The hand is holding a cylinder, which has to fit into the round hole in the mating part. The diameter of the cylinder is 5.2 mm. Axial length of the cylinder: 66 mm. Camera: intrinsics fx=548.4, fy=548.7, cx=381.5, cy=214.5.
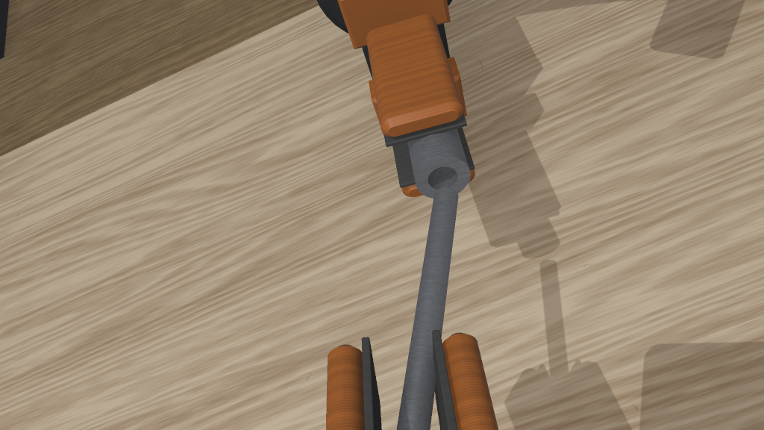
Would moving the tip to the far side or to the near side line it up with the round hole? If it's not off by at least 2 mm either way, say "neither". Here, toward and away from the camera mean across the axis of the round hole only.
neither
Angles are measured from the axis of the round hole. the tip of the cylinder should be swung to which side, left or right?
left
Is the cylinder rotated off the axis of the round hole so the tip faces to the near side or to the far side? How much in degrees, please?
1° to the near side
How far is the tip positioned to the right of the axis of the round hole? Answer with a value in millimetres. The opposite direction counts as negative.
0.0
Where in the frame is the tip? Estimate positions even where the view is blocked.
[446, 194]
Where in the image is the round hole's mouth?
[442, 178]
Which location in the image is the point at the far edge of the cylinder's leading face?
[448, 200]
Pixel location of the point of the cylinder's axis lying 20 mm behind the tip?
[435, 270]
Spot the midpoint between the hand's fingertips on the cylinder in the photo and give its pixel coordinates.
[404, 368]
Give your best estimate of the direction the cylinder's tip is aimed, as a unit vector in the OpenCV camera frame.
[0.18, -0.75, 0.63]
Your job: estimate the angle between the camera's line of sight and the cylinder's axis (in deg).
47
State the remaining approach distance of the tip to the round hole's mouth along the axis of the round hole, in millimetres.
5.6 mm
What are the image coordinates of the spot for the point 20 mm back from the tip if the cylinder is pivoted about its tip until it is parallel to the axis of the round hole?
[464, 265]
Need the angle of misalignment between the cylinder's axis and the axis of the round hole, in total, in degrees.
16
